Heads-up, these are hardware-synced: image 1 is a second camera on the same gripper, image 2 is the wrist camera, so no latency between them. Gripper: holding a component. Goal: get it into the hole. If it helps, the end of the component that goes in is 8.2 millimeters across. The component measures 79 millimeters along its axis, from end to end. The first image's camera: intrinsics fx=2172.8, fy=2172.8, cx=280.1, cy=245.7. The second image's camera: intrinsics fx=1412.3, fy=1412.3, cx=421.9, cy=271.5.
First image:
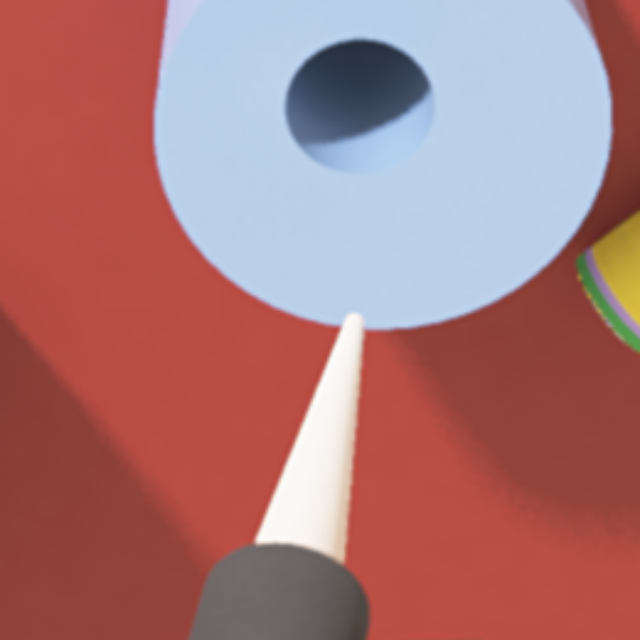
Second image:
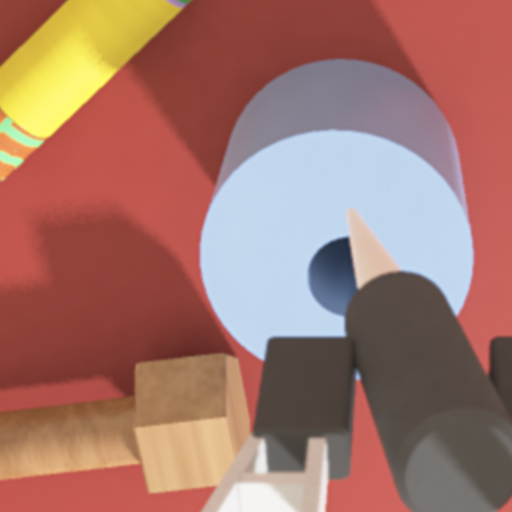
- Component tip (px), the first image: (355, 321)
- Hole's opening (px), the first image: (359, 107)
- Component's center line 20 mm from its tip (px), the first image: (324, 448)
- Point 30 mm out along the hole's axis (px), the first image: (369, 265)
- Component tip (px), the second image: (351, 212)
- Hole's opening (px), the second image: (351, 277)
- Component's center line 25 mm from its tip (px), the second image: (377, 273)
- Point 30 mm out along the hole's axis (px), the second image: (347, 362)
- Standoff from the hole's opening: 12.8 mm
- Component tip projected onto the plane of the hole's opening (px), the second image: (352, 183)
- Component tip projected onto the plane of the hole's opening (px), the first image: (351, 254)
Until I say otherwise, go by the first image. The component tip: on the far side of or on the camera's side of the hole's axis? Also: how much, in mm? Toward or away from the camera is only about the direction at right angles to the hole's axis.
16.2 mm to the far side
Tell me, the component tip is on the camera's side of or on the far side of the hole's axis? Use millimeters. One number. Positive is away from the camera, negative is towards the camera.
16.2
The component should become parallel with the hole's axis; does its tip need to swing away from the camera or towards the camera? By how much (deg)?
1 degree away
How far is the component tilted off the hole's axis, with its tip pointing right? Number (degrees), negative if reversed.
9
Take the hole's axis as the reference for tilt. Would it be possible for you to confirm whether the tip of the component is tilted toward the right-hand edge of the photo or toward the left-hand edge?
It is tilted toward the right-hand edge.
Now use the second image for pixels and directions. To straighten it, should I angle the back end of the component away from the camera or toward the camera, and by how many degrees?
Away from the camera, 3 degrees
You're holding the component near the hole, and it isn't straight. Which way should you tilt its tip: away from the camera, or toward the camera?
toward
